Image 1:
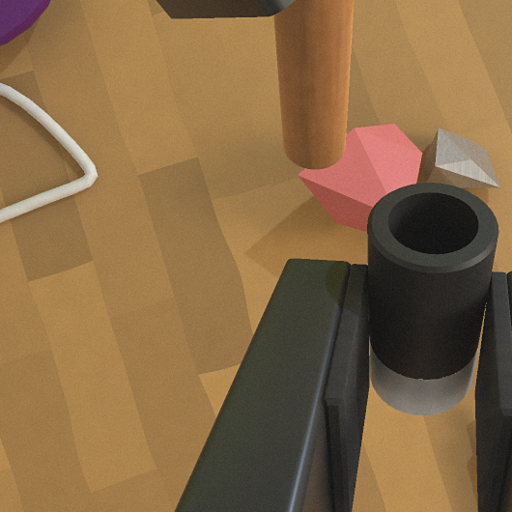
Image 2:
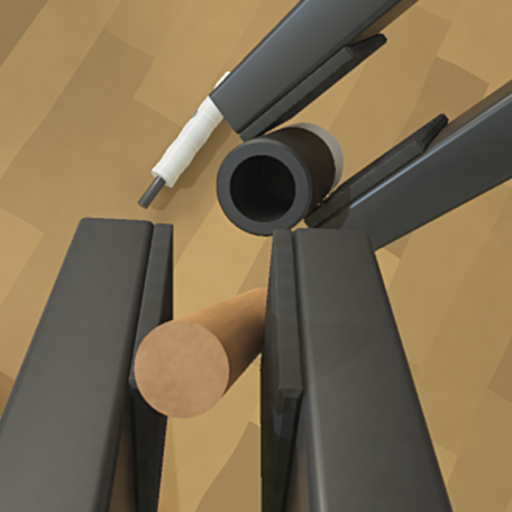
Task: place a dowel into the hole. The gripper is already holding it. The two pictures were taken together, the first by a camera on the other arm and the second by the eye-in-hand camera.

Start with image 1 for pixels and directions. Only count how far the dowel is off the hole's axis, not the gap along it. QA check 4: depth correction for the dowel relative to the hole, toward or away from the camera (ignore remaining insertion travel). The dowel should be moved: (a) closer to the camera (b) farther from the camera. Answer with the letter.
a
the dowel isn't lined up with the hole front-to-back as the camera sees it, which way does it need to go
forward, toward the camera
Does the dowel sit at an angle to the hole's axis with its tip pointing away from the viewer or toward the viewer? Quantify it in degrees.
16° away
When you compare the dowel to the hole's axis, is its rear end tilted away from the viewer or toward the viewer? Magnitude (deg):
16° toward
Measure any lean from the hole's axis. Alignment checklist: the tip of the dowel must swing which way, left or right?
right
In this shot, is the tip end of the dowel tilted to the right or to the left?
It's tilted to the left.
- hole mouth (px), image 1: (433, 222)
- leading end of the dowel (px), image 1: (314, 144)
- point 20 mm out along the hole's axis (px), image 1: (450, 13)
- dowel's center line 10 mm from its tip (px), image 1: (314, 73)
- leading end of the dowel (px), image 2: (262, 312)
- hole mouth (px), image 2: (262, 188)
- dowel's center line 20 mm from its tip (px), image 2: (241, 327)
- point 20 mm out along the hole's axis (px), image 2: (210, 221)
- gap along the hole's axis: 1 mm
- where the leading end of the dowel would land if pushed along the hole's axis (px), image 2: (264, 309)
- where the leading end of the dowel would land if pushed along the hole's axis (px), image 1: (315, 152)
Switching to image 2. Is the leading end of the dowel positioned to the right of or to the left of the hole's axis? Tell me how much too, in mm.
1 mm right
